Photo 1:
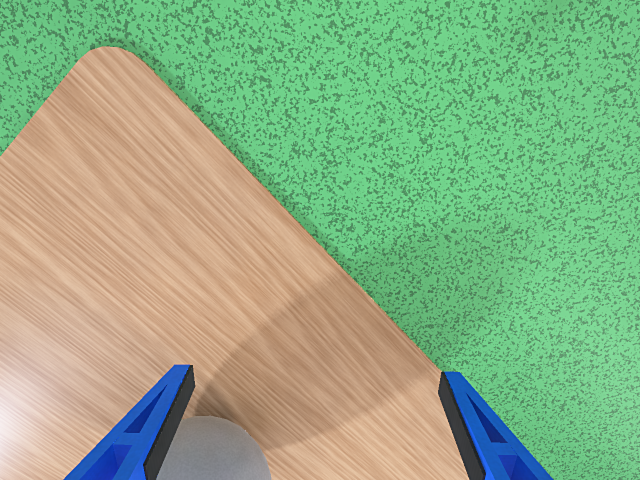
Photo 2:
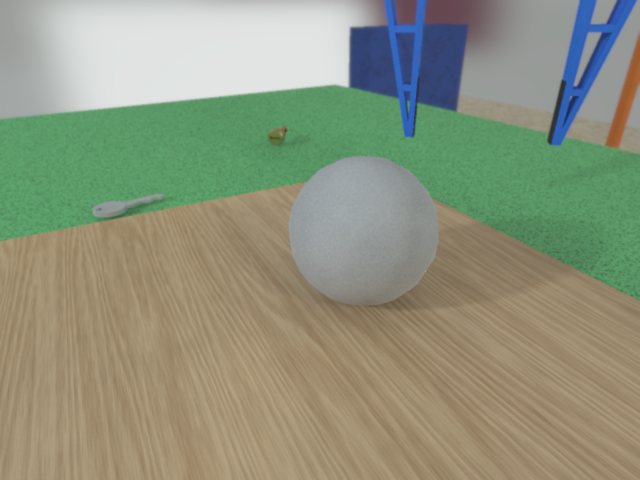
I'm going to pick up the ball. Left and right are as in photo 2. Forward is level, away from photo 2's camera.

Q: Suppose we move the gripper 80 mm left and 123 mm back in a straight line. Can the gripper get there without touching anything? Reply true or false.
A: false
